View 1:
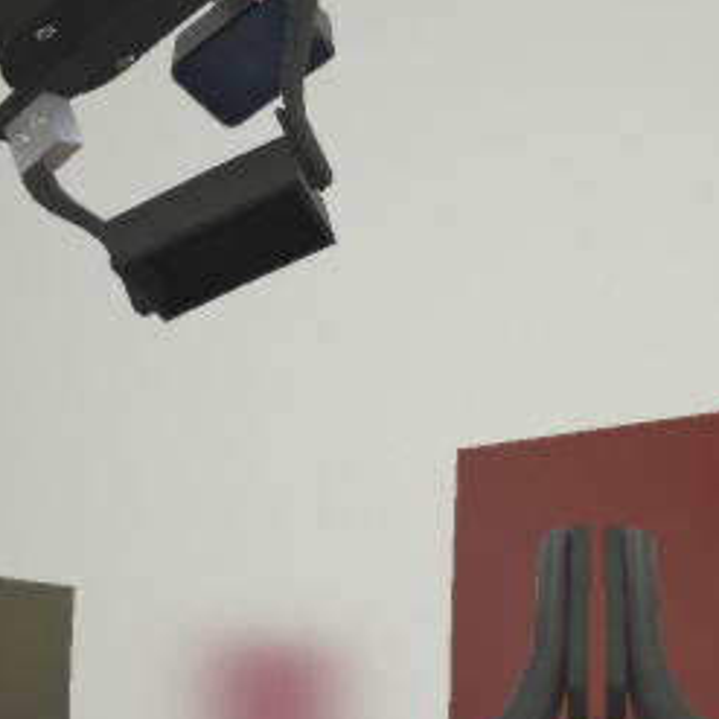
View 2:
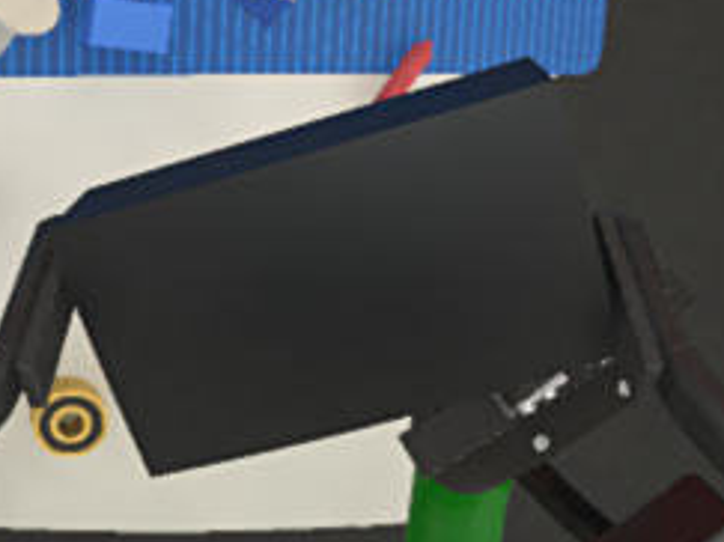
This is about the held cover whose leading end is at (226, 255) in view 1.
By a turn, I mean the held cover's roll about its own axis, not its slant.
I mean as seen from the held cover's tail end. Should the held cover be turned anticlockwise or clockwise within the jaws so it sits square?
Clockwise
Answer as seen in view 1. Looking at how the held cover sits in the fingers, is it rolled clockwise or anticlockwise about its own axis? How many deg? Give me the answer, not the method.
Clockwise, 17°
